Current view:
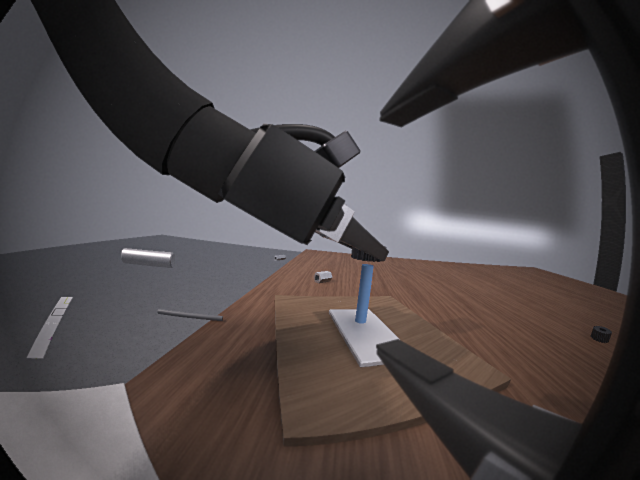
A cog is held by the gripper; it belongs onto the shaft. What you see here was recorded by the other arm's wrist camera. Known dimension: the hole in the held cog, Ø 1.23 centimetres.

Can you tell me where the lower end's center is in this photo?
[368, 258]

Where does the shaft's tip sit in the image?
[367, 265]

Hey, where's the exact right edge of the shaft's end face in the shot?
[373, 265]

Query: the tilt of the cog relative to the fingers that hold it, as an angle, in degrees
65°

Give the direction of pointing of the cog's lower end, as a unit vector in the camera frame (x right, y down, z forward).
[-0.09, 0.99, 0.07]

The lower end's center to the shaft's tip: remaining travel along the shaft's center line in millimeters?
7 mm

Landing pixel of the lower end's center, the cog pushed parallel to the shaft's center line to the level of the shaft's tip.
[367, 265]

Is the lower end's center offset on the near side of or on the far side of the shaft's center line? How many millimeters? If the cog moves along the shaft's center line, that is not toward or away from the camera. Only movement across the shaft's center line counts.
Unclear from this view: somewhere between 6 mm to the near side and 16 mm to the far side. A closer look or another angle would help.
